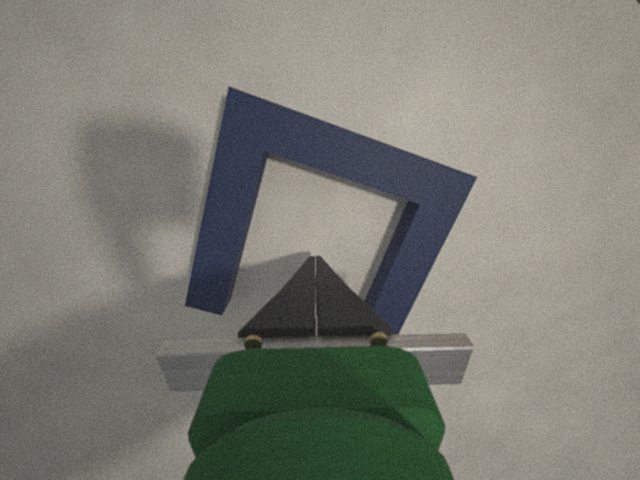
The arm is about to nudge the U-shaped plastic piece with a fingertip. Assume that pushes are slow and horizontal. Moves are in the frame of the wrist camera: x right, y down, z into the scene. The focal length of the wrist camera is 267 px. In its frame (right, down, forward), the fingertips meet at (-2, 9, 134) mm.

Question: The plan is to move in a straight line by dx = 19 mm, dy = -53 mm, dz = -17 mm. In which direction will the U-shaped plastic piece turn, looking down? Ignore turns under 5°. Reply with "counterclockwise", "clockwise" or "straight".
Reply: straight

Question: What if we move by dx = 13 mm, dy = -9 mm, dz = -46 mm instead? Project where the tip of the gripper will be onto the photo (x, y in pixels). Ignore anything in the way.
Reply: (352, 240)
